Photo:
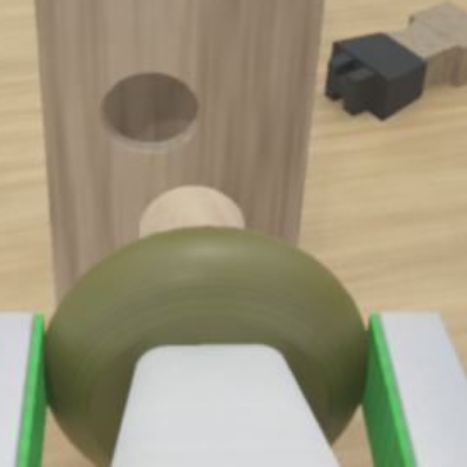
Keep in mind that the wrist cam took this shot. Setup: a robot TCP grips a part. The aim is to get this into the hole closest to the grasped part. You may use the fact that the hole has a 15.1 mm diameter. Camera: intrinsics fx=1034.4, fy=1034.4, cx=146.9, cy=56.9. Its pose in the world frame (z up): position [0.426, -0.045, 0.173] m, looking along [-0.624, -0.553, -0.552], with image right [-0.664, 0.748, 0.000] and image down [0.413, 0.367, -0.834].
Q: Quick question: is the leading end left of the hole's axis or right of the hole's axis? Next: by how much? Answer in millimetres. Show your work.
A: Leading end at x=191, y=227, hole at x=150, y=114
Gap along the axis ≈ 29.8 mm
Pushed straight in, it lands at x=184, y=93
Its miss has a component of 34.5 px right
Scale that way ≈ 6.44 px/mm
Offset = 34.5 / 6.44 = 5.4 mm
Answer: Right, 5.4 mm
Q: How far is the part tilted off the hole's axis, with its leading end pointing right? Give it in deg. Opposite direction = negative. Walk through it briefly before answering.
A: Leading end at x=191, y=227
30 mm back along its center line: x=208, y=403
If it were straight, that would be at x=201, y=422
The difference has a component of 7.0 px right
At about 9.51 px/mm, that's 7.0 / 9.51 = 0.7 mm
Its tail end leans asin(0.7 / 30) = 1° that way, so its leading end points left
Answer: -1
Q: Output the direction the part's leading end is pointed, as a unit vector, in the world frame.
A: [-0.73, -0.68, -0.10]
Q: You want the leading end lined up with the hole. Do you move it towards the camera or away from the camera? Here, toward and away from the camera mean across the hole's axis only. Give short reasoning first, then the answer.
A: Leading end at x=191, y=227, hole at x=150, y=114
Gap along the axis ≈ 29.8 mm
Pushed straight in, it lands at x=184, y=93
Its miss has a component of 19.3 px towards the camera
Scale that way ≈ 5.21 px/mm
Offset = 19.3 / 5.21 = 3.7 mm
Answer: Away
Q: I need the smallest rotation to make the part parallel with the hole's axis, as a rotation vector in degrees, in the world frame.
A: [-4, 4, -1]
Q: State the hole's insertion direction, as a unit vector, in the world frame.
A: [-0.75, -0.66, 0.00]
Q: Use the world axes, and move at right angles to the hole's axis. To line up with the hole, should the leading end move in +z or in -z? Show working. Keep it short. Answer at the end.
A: Move right ≈ -5.3 mm, along [-0.66, 0.75, 0.03]
Move away from the camera ≈ 3.7 mm, along [-0.02, 0.02, -1.00]
z: -5.3 × 0.03 + 3.7 × -1.0 = -3.9 mm
Answer: -z
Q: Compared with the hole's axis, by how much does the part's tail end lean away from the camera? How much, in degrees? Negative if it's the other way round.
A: -6
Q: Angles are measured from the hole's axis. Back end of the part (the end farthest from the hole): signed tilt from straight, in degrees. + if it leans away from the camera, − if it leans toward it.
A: -6°
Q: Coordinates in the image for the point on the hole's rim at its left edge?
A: x=102, y=115
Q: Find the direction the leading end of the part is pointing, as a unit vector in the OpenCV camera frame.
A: [-0.02, -0.47, 0.88]
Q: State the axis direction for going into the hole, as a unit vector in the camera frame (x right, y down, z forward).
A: [0.00, -0.55, 0.83]
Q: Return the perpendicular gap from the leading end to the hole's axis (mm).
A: 6.5 mm
